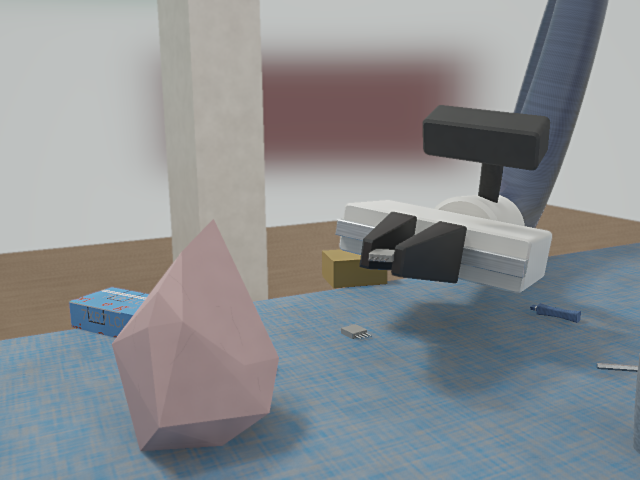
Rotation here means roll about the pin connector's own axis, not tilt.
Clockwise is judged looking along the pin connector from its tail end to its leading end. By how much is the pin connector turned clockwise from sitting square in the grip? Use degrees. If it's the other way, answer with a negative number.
7
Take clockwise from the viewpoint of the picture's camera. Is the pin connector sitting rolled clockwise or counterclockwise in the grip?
Counterclockwise
